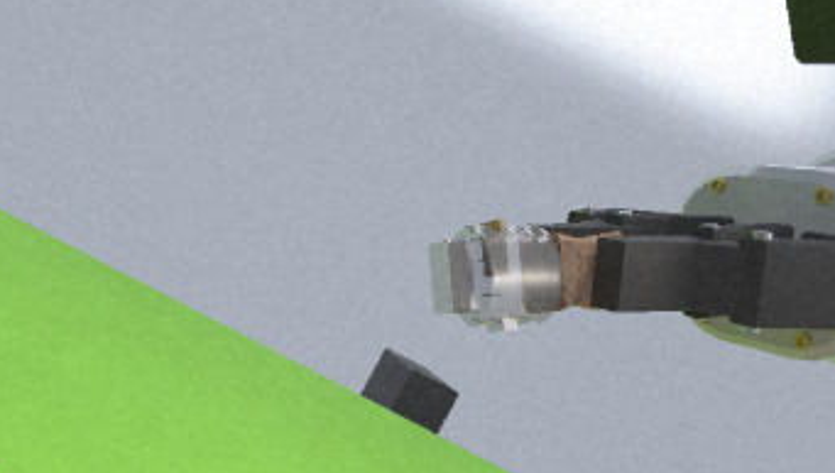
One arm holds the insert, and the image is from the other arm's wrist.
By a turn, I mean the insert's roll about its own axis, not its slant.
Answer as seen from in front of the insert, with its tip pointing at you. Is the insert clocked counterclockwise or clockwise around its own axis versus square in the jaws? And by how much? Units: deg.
15° counterclockwise
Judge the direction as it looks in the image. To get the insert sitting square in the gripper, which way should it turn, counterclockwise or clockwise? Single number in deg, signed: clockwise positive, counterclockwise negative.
+15
